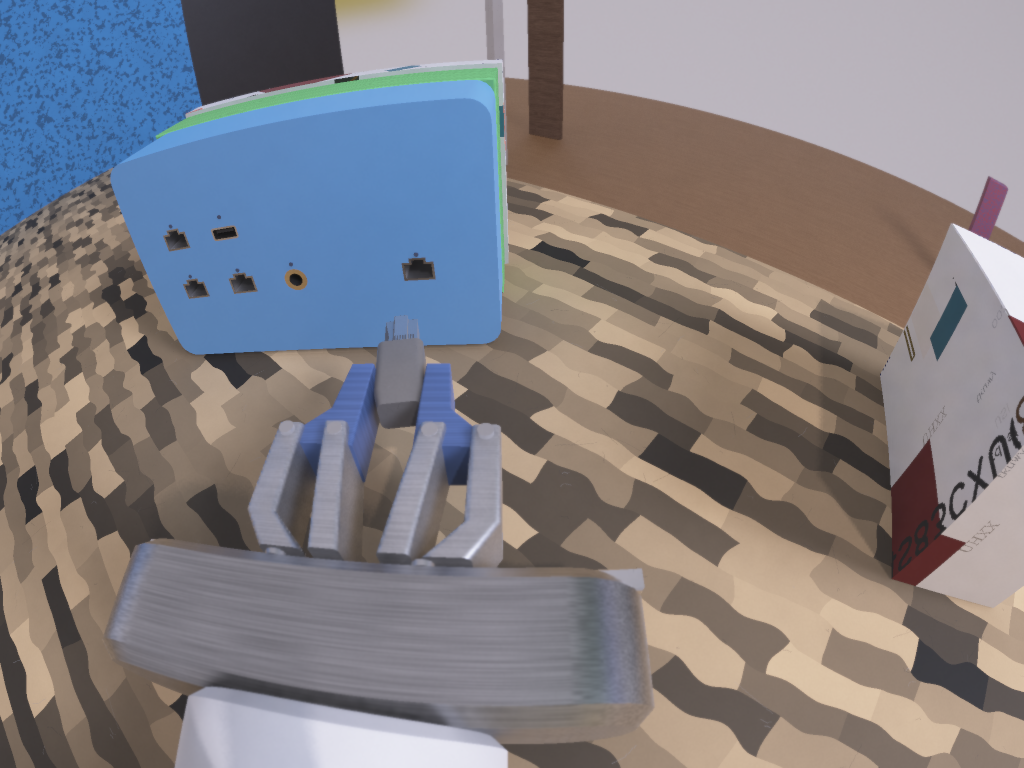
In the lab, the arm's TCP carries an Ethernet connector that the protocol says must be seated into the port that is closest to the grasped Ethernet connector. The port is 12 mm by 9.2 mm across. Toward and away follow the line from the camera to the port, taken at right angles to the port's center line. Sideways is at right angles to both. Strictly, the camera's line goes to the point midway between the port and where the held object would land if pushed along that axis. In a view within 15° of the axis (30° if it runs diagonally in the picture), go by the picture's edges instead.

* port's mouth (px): (418, 271)
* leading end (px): (402, 327)
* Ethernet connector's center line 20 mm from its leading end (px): (401, 362)
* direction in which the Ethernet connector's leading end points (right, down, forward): [-0.15, -0.69, 0.71]
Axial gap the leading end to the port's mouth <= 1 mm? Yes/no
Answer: no
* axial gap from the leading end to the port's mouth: 40.0 mm
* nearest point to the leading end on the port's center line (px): (402, 327)
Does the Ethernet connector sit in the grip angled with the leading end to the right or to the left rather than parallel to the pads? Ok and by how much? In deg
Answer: 8 degrees left
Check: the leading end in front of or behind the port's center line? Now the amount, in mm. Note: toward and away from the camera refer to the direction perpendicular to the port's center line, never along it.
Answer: 0.1 mm in front
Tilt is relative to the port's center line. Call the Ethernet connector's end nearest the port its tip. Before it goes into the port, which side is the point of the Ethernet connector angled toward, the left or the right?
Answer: It's angled toward the left.
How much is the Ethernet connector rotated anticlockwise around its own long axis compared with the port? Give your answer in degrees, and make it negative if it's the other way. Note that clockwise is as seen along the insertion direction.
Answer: -1
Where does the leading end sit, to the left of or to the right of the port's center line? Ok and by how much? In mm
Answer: 0.0 mm
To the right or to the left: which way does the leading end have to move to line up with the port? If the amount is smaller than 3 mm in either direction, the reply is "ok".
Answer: ok
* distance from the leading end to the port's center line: 0.1 mm
